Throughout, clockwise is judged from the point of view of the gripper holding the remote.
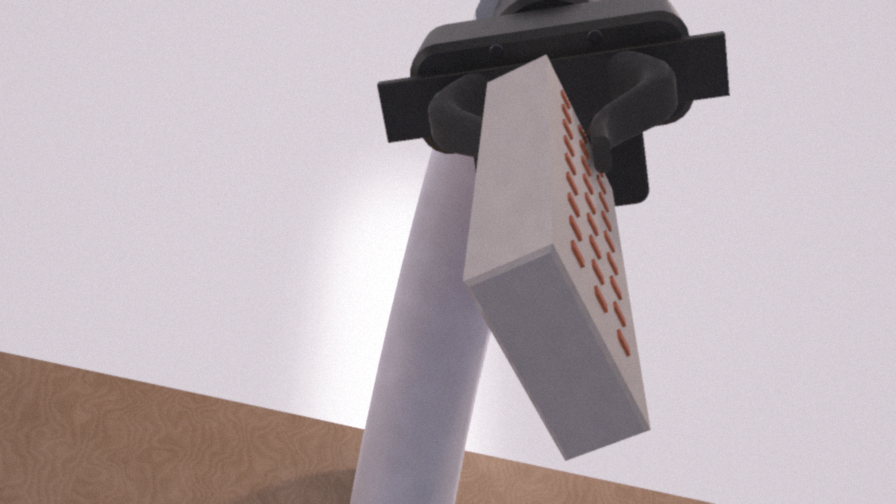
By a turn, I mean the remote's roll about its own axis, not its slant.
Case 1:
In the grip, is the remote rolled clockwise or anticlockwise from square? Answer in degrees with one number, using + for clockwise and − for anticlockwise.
+18

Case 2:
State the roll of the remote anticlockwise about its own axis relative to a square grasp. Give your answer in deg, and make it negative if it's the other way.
-18
